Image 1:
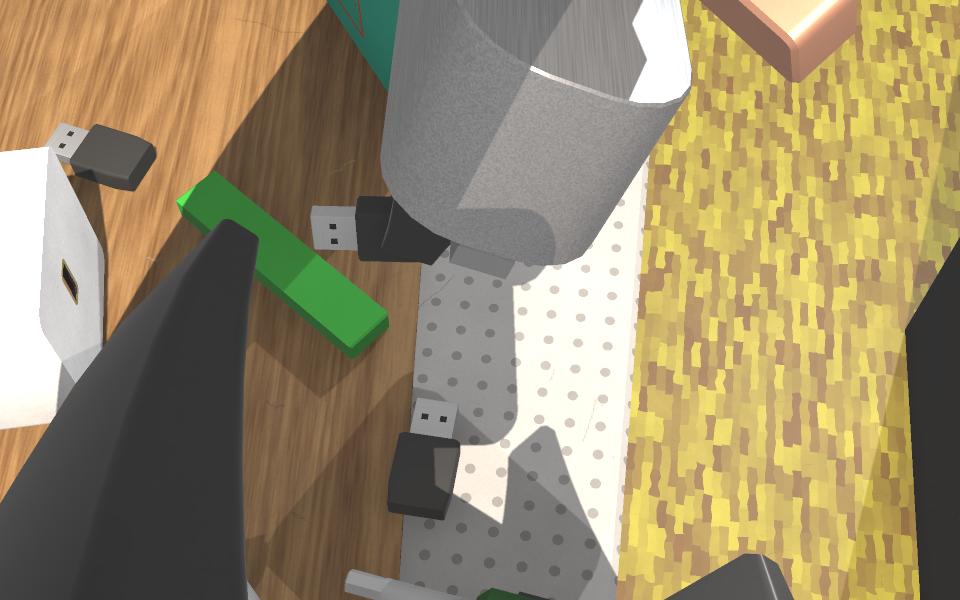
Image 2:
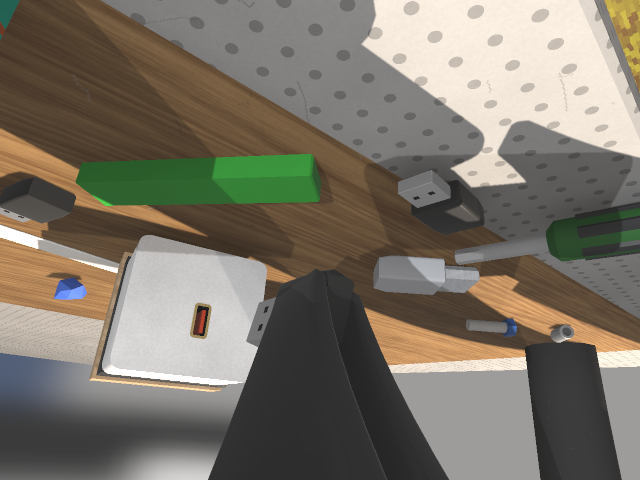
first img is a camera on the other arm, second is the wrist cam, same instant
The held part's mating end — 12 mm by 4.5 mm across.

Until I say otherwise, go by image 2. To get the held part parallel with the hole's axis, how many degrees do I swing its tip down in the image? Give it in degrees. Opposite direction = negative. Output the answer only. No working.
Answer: 5
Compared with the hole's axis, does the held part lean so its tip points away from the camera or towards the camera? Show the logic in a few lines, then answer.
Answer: Tip at (258, 324)
30 mm back along its center line: (327, 307)
If it were straight, that would be at (310, 305)
The difference has a component of 16.0 px away from the camera
At about 3.73 px/mm, that's 16.0 / 3.73 = 4.3 mm
Its tail end leans asin(4.3 / 30) = 8° that way, so its tip points towards the camera
Final answer: towards
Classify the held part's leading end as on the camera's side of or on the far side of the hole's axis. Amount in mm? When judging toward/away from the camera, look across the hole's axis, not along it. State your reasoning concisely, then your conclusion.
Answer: Image 2: tip at (258, 324), hole at (201, 320)
Image 1: tip at (313, 227), hole at (69, 282)
Let g be the gap along the axis, d the offset away from image 2's camera, and s the offset downward in image 2
s ≈ 9.5 mm
In image 2 it looks 13.0 mm out along the axis: 0.3 g + 0.95 d - 0.08 s = 13.0
In image 1 it looks 62.6 mm out along the axis: 0.97 g - 0.25 s = 62.6
Solving: g = 67.0 mm, d = -6.7 mm
Final answer: camera's side, 6.7 mm
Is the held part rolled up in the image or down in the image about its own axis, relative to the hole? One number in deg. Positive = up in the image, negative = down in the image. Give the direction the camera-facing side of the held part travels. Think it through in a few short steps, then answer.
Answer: Across its tip, its midline runs from (252, 344) to (265, 305)
Matched to the hole, that would run from (256, 346) to (261, 303)
So it's rolled about 13° up in the image
Final answer: 13
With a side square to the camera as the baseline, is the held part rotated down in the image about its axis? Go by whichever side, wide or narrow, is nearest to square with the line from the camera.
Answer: no
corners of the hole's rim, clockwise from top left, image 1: (63, 262), (77, 286), (76, 301), (62, 277)
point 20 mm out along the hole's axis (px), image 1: (144, 273)
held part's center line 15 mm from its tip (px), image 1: (369, 229)
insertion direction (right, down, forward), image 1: [-0.99, 0.12, -0.07]
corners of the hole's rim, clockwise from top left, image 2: (197, 305), (209, 307), (204, 336), (192, 334)
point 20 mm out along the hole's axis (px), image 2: (215, 312)
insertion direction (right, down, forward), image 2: [-0.50, 0.30, 0.81]
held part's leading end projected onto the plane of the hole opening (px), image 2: (195, 348)
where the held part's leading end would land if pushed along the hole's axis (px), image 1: (56, 258)
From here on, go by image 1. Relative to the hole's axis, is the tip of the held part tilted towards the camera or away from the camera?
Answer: away
